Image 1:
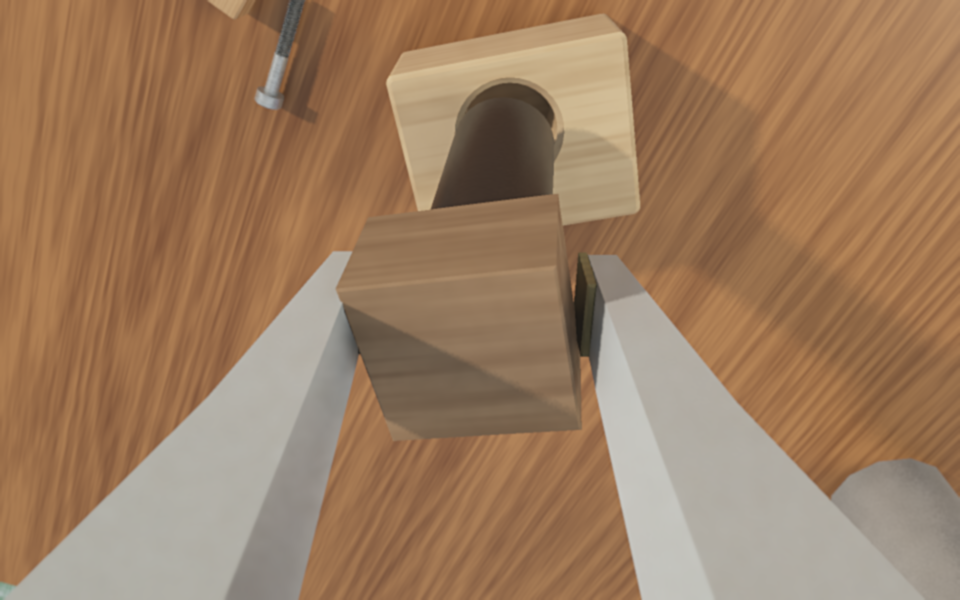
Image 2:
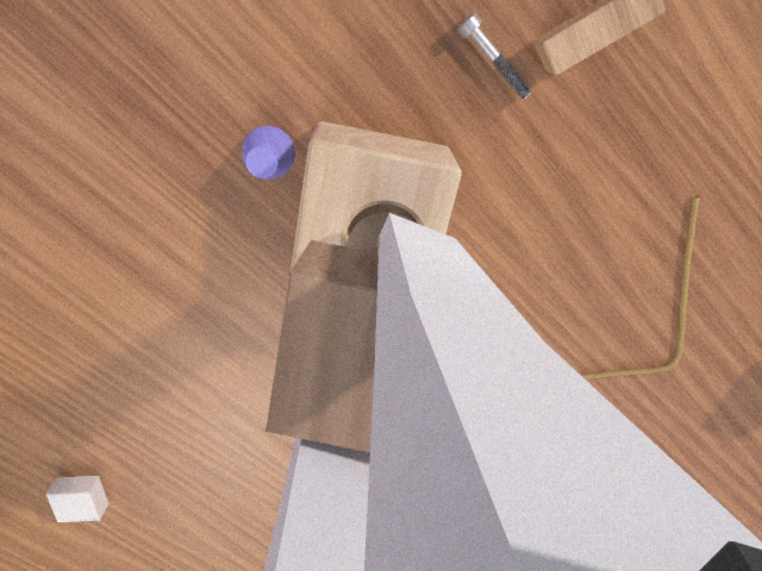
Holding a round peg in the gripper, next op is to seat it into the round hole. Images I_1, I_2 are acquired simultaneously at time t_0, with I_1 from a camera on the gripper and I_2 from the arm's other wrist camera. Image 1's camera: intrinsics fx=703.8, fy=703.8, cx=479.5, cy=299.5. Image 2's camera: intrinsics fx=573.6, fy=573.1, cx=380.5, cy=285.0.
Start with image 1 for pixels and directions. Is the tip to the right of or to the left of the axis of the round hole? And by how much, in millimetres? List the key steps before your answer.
Tip at (504, 144), round hole at (509, 133)
Gap along the axis ≈ 11.6 mm
Pushed straight in, it lands at (504, 132)
Its miss has a component of 5.3 px to the left
Scale that way ≈ 3.16 px/mm
Offset = 5.3 / 3.16 = 1.7 mm
Answer: left, 1.7 mm
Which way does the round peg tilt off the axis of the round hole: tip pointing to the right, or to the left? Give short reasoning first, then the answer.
Tip at (504, 144)
50 mm back along its center line: (489, 228)
If it were straight, that would be at (507, 208)
The difference has a component of 18.7 px to the left
At about 4.11 px/mm, that's 18.7 / 4.11 = 4.5 mm
Its rear end leans asin(4.5 / 50) = 5° that way, so its tip points to the right
Answer: right
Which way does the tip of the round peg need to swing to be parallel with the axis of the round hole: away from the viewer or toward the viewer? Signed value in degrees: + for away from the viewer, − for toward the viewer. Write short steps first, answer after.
If it were straight, the round peg would be seen about 18° from end-on
It's seen about 24° from end-on
Its rear end leans 24 - 18 = 6° away from the viewer, so its tip points toward the viewer
Answer: 6
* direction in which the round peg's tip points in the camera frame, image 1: [0.10, -0.59, 0.80]
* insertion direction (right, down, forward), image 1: [0.02, -0.50, 0.86]
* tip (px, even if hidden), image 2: (386, 249)
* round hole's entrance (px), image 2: (383, 241)
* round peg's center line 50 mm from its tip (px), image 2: (379, 294)
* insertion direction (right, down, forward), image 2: [-0.02, -0.44, 0.90]
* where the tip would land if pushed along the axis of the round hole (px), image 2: (386, 238)
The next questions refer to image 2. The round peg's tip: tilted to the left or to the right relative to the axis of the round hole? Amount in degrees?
right, 4°
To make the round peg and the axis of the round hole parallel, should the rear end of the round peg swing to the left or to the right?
right
